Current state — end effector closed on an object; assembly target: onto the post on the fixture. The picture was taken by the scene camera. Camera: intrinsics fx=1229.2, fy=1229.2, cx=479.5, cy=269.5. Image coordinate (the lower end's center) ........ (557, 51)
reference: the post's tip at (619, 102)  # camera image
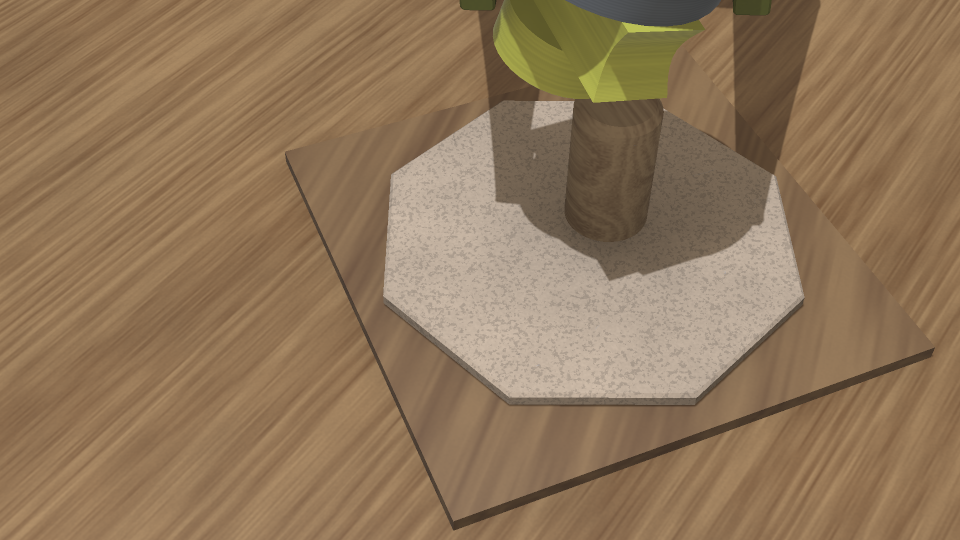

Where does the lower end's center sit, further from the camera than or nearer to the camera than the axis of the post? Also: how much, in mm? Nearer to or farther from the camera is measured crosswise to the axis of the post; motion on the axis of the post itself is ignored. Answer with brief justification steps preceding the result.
Lower end at (557, 51), post at (619, 102)
Gap along the axis ≈ 16.4 mm
Pushed straight on, it lands at (554, 104)
Its miss has a component of 8.0 px nearer to the camera
Scale that way ≈ 2.65 px/mm
Offset = 8.0 / 2.65 = 3.0 mm
=> 3.0 mm nearer
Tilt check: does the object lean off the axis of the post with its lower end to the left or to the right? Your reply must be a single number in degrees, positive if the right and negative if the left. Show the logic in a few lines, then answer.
Lower end at (557, 51)
10 mm back along its center line: (572, 18)
If it were straight, that would be at (560, 16)
The difference has a component of 12.4 px to the right
At about 4.35 px/mm, that's 12.4 / 4.35 = 2.9 mm
Its top leans asin(2.9 / 10) = 17° that way, so its lower end points to the left
=> -17
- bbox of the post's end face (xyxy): [582, 78, 656, 126]
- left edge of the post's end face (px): (582, 98)
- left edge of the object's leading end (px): (492, 29)
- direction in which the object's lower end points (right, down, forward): [-0.29, 0.62, 0.73]
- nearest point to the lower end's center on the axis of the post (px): (625, 49)
